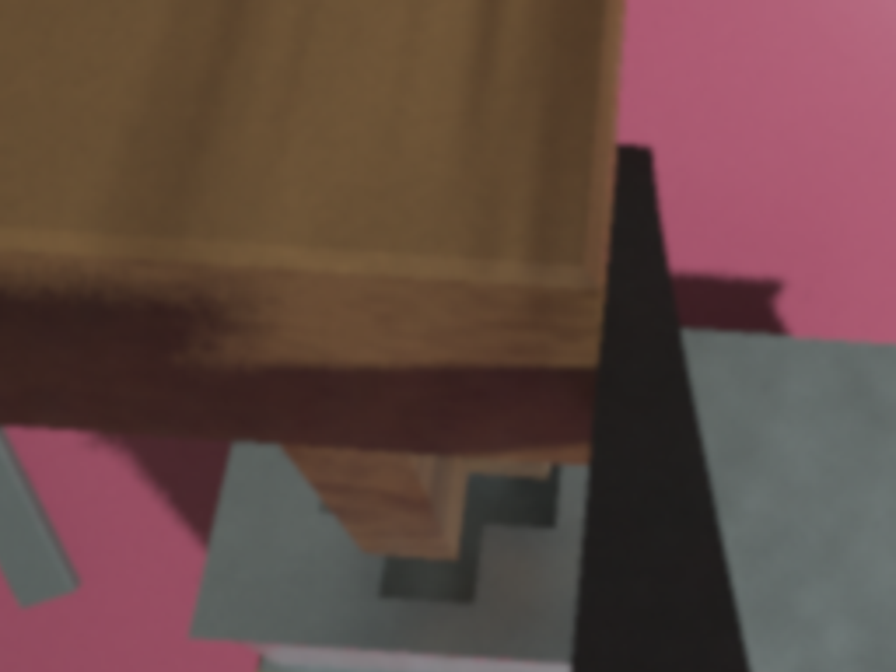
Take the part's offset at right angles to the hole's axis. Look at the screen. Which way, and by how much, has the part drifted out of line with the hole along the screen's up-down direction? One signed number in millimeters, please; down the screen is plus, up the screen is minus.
-1.3 mm
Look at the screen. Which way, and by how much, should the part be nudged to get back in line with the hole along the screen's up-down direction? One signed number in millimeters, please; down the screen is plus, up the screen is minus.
+1.3 mm
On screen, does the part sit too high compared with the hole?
Yes
